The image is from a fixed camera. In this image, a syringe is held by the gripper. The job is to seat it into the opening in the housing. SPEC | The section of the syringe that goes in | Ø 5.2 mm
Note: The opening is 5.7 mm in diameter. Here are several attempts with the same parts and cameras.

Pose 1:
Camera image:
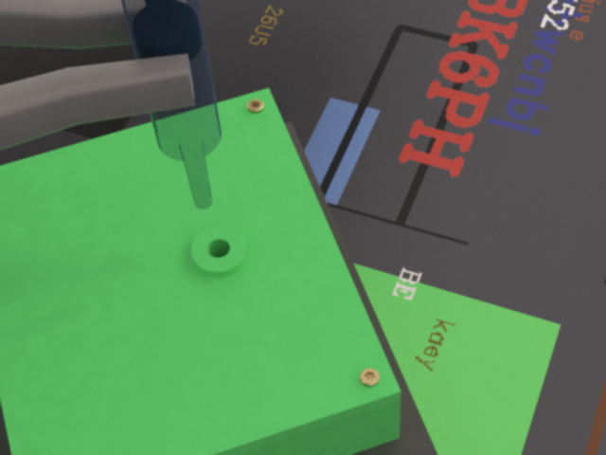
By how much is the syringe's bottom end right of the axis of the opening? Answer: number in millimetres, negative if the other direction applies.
-1.3
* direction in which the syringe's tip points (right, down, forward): [0.06, 0.58, 0.81]
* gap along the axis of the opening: 19.3 mm

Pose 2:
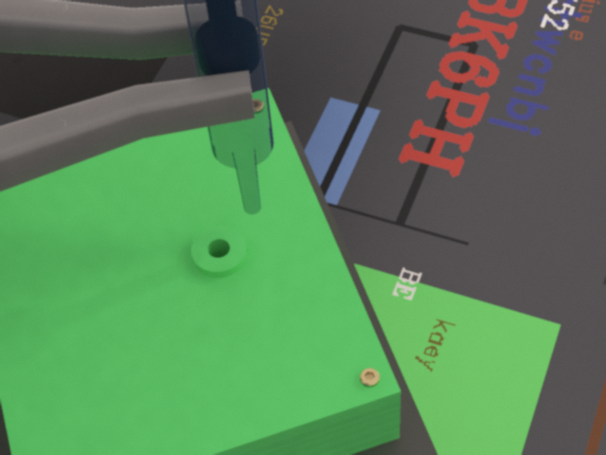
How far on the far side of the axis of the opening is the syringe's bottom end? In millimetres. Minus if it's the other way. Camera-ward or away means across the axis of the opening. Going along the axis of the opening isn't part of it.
2.8
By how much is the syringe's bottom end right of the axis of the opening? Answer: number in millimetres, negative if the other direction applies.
9.9
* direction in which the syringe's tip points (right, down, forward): [0.06, 0.58, 0.82]
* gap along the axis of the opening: 10.4 mm

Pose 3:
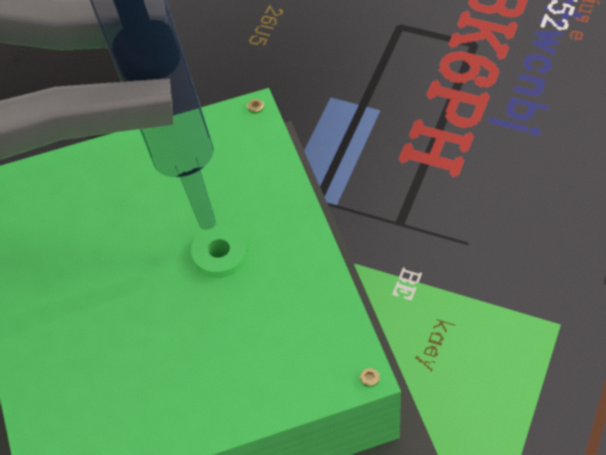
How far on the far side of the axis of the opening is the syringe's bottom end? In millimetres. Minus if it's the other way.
0.9
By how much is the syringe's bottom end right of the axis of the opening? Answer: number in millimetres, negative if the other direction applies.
-1.4
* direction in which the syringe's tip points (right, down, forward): [0.17, 0.64, 0.75]
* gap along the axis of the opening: 10.0 mm

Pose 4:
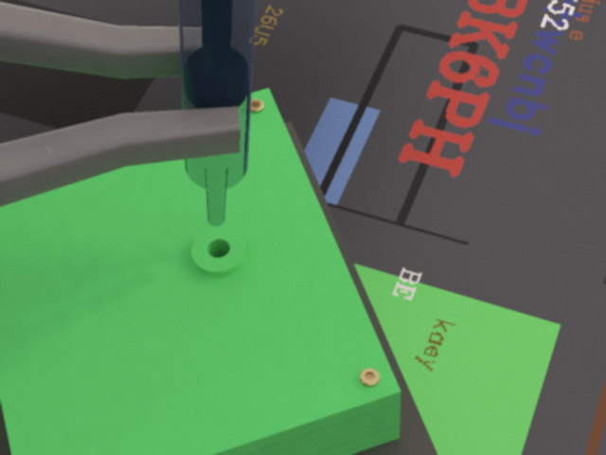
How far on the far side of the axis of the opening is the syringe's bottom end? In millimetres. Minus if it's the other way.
1.7
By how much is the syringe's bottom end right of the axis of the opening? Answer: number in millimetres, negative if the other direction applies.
0.8
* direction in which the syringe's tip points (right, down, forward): [-0.07, 0.50, 0.86]
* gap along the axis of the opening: 10.0 mm

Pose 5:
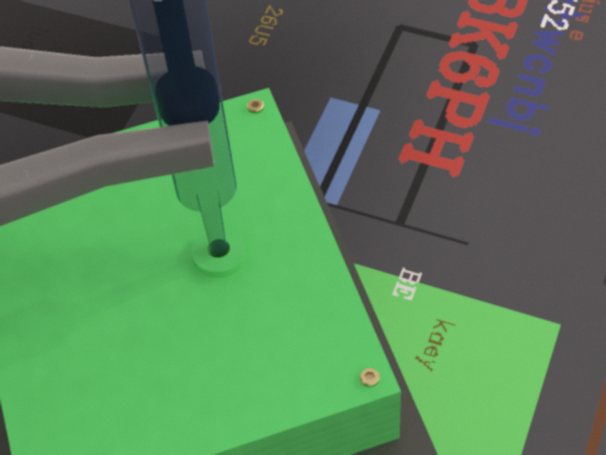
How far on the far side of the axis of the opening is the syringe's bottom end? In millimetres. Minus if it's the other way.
0.0
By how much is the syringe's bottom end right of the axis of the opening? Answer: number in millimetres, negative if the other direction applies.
0.0
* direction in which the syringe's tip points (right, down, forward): [0.06, 0.58, 0.82]
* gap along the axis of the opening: 0.9 mm
